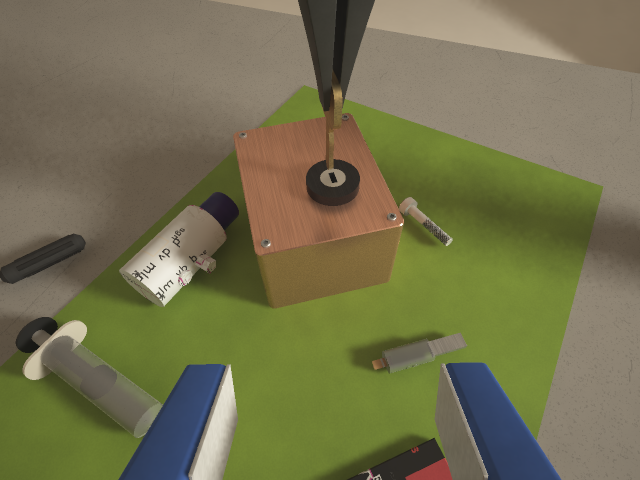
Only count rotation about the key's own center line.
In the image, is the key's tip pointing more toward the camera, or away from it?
Away
